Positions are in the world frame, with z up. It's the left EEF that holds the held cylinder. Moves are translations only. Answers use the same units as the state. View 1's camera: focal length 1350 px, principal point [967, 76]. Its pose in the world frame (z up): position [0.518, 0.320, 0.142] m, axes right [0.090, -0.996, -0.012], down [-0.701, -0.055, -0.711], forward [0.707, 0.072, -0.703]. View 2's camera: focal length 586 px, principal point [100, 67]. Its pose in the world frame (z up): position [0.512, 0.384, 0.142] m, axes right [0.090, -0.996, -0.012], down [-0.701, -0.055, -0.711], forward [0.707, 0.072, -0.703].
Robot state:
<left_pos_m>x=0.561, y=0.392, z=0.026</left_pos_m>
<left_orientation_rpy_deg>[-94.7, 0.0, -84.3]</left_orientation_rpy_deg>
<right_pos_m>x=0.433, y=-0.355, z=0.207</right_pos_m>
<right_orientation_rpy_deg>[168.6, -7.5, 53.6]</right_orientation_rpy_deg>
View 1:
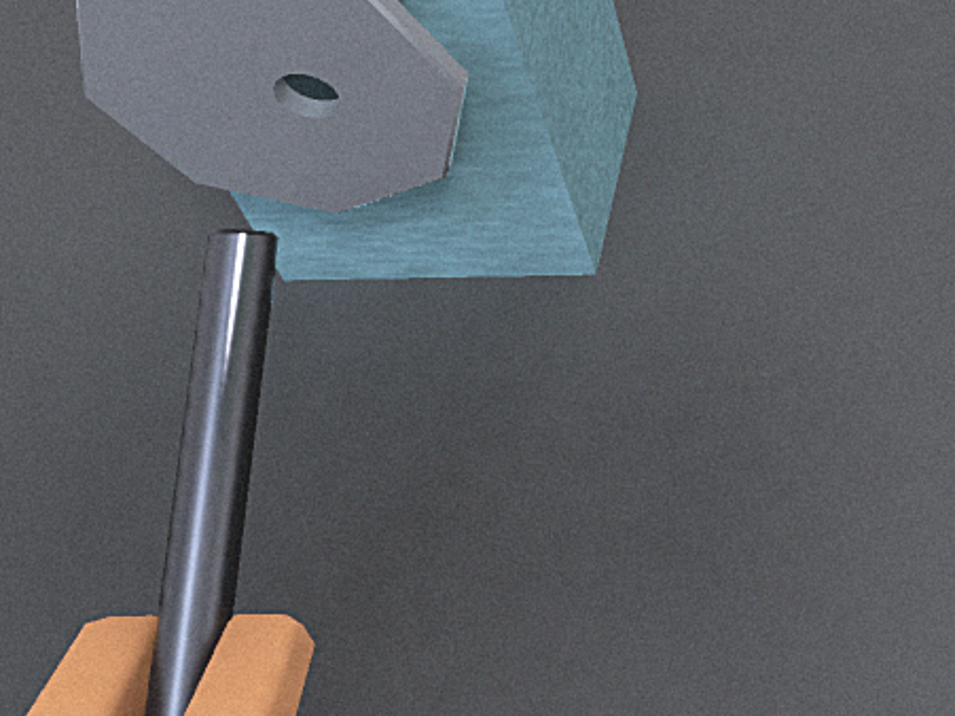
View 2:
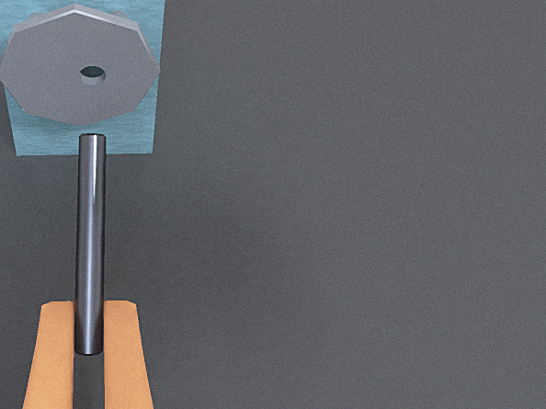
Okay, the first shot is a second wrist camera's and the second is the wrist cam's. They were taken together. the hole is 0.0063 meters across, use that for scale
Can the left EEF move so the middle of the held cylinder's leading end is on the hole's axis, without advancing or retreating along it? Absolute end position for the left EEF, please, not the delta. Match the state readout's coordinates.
x=0.561, y=0.392, z=0.026
